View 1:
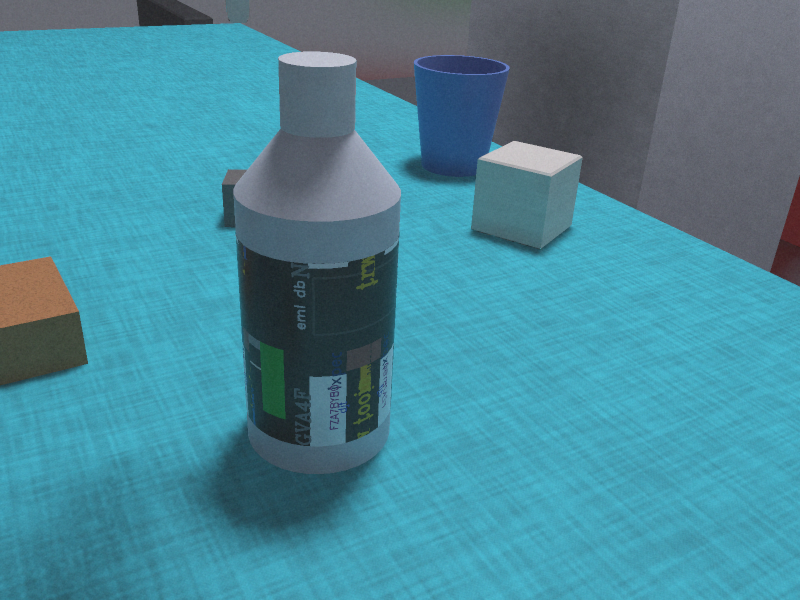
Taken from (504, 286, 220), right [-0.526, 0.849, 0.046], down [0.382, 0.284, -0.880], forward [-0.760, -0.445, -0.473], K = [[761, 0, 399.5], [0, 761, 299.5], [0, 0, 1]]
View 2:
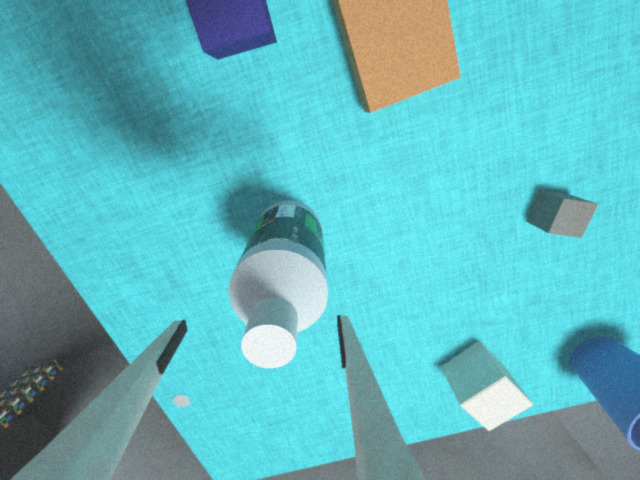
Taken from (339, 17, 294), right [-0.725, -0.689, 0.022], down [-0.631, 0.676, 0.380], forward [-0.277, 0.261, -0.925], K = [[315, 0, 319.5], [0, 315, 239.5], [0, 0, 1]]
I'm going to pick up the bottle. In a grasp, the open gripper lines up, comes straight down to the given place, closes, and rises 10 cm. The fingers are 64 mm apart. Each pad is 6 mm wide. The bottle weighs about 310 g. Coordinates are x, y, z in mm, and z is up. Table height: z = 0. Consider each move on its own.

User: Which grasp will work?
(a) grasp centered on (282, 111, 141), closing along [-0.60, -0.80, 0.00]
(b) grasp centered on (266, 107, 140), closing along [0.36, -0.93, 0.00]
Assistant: (a)

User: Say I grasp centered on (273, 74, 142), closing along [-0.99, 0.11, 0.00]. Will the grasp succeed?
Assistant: No.

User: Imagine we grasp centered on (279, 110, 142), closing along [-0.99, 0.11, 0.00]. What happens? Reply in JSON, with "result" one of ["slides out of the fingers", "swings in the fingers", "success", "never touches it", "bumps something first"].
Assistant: {"result": "success"}
